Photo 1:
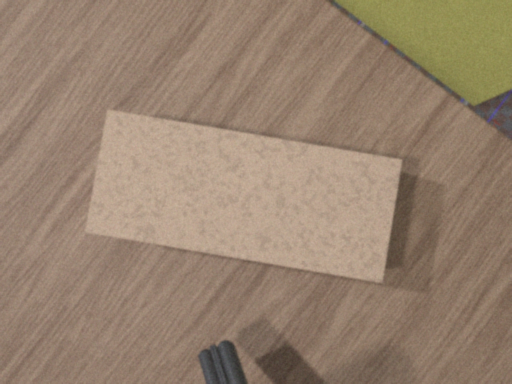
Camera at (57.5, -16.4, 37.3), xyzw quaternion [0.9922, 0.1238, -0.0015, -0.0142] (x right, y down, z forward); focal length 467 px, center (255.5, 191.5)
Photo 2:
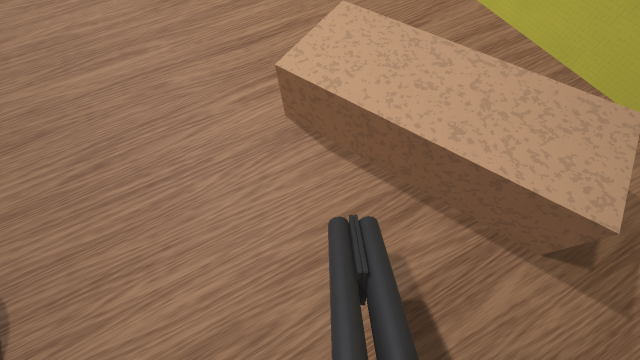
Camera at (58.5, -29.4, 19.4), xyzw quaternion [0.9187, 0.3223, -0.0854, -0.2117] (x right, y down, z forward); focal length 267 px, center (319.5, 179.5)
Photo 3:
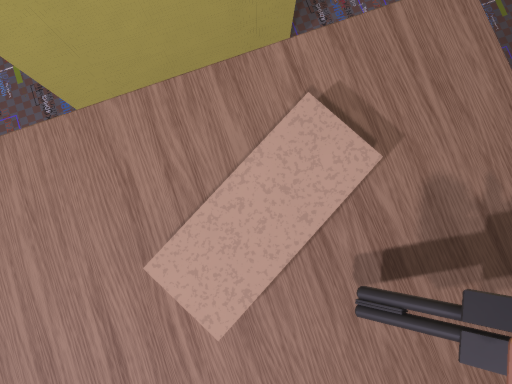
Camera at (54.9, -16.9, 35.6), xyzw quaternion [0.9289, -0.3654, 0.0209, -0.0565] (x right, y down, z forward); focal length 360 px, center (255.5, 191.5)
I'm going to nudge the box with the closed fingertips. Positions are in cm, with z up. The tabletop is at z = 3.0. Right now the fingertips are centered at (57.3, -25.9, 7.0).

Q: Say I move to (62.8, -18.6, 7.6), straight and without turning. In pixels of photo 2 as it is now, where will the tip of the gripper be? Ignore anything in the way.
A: (537, 181)

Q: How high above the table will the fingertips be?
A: 4.6 cm

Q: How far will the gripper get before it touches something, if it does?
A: About 7.3 cm
